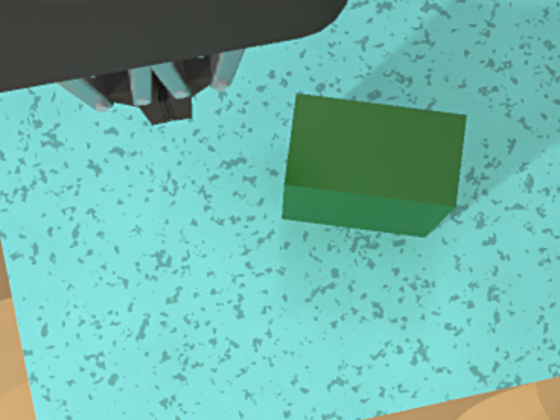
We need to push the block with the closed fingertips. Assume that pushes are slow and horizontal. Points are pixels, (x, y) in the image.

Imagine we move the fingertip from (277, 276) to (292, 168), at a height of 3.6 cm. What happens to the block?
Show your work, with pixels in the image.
In the image, it goes mostly up.
The center of mass is at (366, 171). Projected to the push's height, it's at (367, 167).
The push's line passes left of the center of mass.
Pushing up, left of the center of mass, turns it clockwise.
Answer: It slides, and turns clockwise by about 35° (seen from above).
